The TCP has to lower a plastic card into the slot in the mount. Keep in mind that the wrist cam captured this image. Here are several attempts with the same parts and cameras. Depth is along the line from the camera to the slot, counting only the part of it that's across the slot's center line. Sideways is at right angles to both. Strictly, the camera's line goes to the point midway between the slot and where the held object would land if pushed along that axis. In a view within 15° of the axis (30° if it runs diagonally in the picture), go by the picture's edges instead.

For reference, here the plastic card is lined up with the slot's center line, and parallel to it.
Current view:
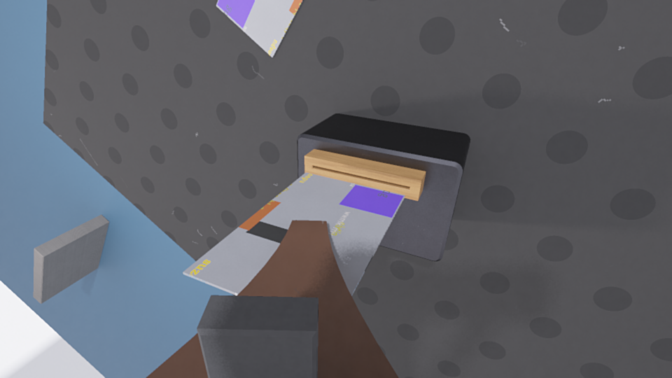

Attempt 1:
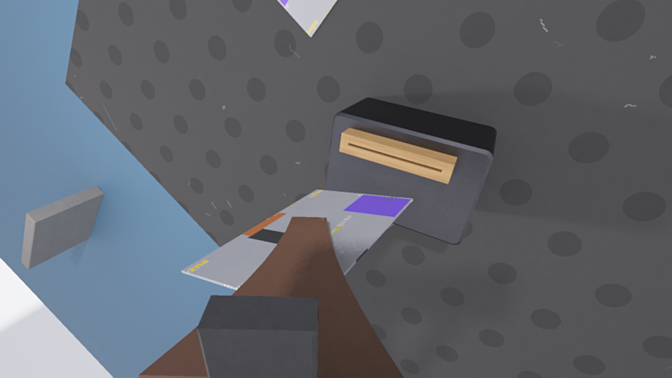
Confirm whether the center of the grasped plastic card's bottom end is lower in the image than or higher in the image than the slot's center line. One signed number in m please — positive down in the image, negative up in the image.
0.0109
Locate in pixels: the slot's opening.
(392, 157)
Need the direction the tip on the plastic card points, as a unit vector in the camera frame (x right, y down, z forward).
[0.50, -0.33, 0.80]

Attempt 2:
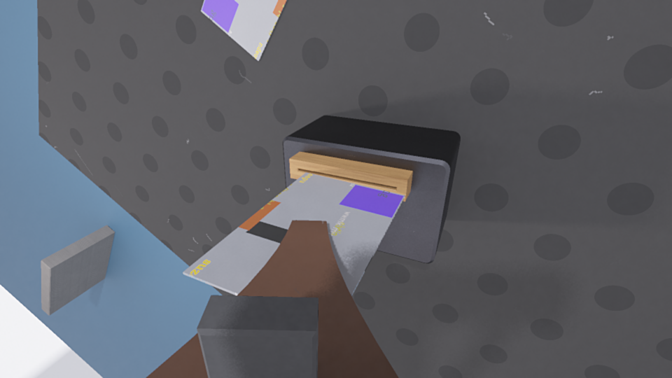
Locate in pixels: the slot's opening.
(344, 179)
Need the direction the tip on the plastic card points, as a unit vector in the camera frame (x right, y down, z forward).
[0.40, -0.42, 0.81]

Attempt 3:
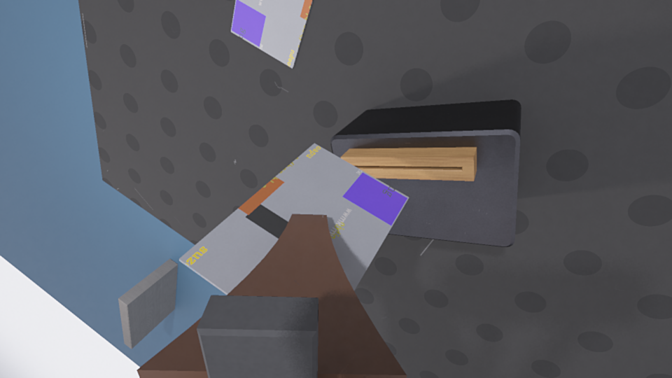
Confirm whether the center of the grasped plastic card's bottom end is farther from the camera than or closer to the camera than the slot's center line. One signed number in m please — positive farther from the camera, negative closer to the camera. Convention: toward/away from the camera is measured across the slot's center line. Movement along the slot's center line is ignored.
0.0108
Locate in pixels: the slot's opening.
(402, 168)
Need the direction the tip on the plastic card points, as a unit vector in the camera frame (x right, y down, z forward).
[0.48, -0.54, 0.69]

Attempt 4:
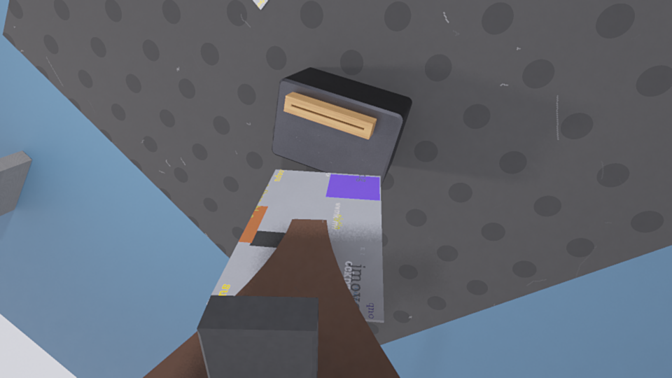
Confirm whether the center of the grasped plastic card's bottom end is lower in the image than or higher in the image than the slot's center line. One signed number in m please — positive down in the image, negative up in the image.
0.0071
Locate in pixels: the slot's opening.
(326, 117)
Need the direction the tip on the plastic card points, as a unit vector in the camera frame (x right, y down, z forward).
[0.10, -0.53, 0.84]

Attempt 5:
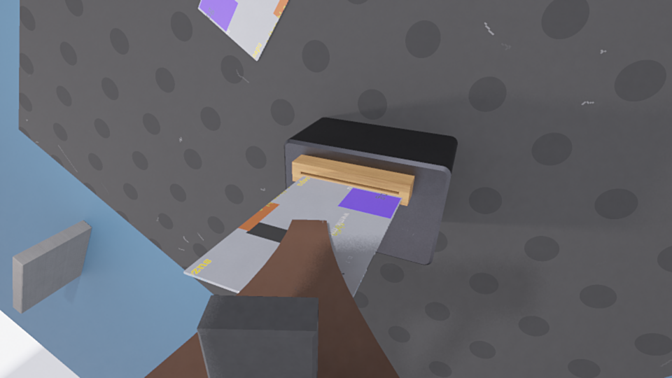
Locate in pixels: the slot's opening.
(347, 183)
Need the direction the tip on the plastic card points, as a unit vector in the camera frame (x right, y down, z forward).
[0.37, -0.40, 0.84]

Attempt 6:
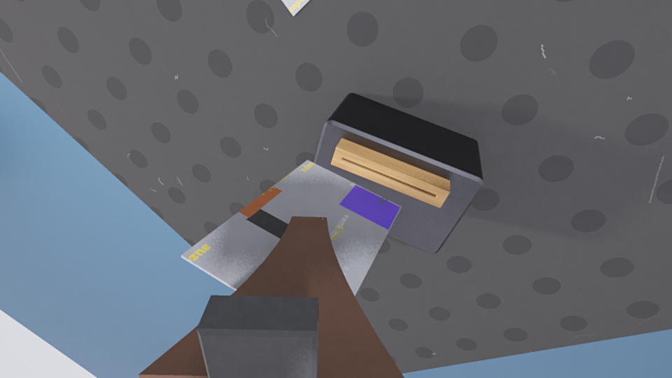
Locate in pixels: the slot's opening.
(388, 177)
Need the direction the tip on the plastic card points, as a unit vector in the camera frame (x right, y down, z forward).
[0.40, -0.42, 0.81]

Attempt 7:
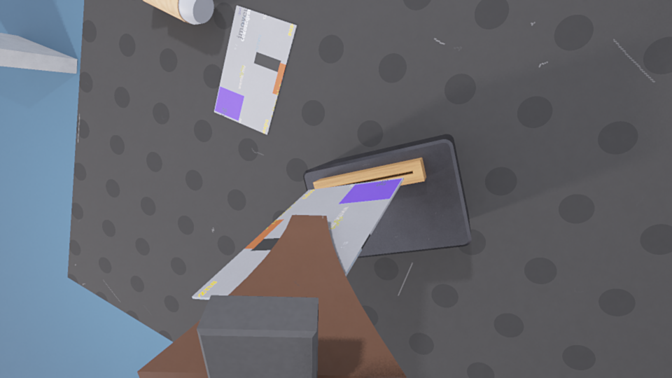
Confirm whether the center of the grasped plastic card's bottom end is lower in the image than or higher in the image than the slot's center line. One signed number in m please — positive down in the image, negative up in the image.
-0.0028
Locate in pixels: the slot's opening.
(365, 181)
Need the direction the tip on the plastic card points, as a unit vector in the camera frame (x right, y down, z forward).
[0.40, -0.42, 0.81]
